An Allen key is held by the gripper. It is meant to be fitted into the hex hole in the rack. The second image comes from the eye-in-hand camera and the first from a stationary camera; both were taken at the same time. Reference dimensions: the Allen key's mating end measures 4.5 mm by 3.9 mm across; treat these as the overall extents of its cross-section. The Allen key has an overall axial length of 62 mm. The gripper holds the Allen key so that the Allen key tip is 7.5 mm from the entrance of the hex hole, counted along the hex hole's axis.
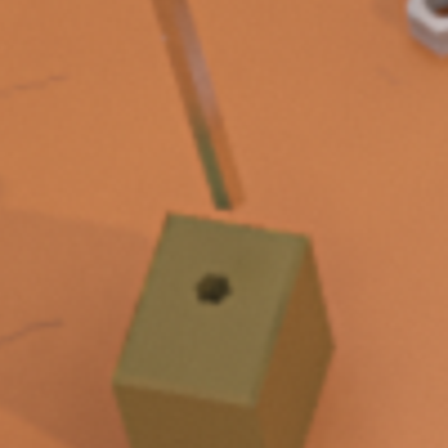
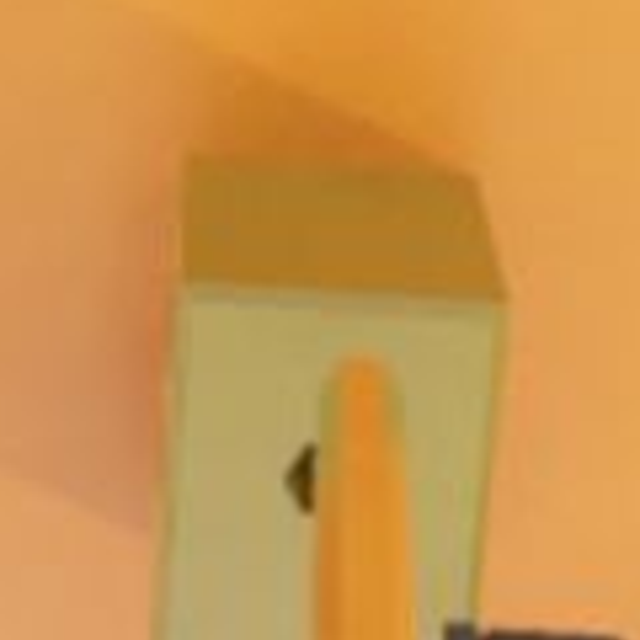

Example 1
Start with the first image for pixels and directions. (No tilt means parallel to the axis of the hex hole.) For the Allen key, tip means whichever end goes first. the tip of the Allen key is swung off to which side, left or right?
right
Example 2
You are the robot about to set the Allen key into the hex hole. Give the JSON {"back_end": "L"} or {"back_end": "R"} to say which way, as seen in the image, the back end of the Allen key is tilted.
{"back_end": "L"}
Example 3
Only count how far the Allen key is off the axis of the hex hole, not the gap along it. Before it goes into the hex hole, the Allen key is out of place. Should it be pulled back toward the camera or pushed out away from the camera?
Pulled back
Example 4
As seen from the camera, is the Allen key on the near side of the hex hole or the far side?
far
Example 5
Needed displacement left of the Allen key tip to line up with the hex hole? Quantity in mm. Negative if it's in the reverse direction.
4.5
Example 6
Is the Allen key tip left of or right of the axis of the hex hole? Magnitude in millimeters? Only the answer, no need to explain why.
Right, 4.5 mm
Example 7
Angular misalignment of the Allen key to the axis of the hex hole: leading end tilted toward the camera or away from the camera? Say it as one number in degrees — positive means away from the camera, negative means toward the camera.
-2
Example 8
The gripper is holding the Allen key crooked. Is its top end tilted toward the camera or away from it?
away
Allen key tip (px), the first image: [228, 199]
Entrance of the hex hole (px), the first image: [213, 288]
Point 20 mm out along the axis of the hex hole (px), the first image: [186, 188]
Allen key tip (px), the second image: [361, 392]
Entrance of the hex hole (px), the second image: [325, 480]
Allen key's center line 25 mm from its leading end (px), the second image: [363, 587]
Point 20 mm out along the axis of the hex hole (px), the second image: [338, 638]
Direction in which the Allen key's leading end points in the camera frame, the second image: [0.01, -0.20, 0.98]
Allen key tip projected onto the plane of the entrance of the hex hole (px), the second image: [355, 342]
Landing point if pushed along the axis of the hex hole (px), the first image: [238, 236]
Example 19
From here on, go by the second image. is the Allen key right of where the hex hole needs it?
yes
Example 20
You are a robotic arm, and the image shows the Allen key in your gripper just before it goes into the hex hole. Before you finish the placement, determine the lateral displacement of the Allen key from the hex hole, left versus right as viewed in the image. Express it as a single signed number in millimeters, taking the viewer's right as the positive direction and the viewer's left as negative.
+2.3 mm
